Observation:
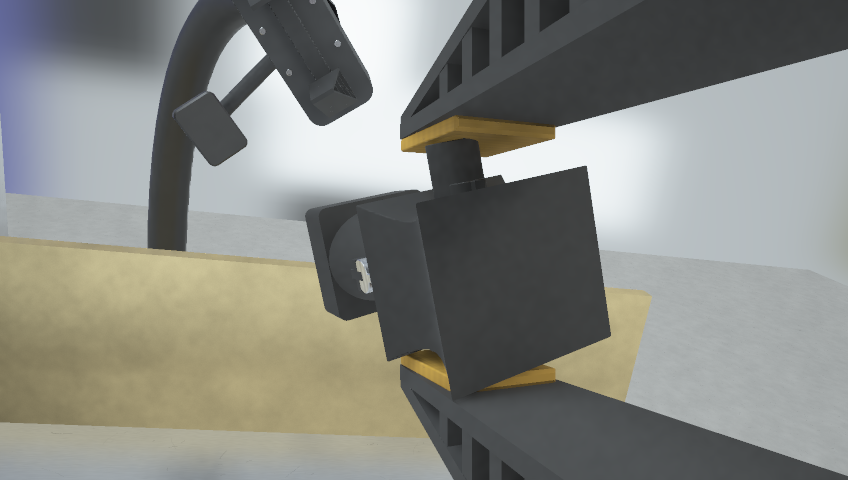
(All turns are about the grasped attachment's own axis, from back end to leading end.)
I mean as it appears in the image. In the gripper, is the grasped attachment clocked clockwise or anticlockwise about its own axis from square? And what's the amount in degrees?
13 deg anticlockwise
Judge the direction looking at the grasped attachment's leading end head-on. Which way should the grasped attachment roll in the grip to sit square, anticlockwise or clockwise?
Anticlockwise
